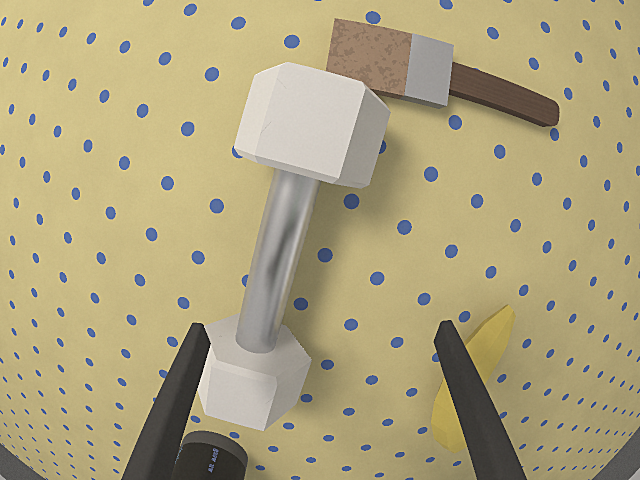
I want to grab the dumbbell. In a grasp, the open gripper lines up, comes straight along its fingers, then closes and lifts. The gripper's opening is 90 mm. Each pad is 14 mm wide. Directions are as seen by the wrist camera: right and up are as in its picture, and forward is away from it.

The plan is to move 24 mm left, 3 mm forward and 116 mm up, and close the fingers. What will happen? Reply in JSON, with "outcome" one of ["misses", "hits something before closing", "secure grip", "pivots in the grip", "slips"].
{"outcome": "slips"}

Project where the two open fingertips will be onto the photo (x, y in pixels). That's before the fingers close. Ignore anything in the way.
[169, 66] and [371, 52]

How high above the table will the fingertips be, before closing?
54 mm
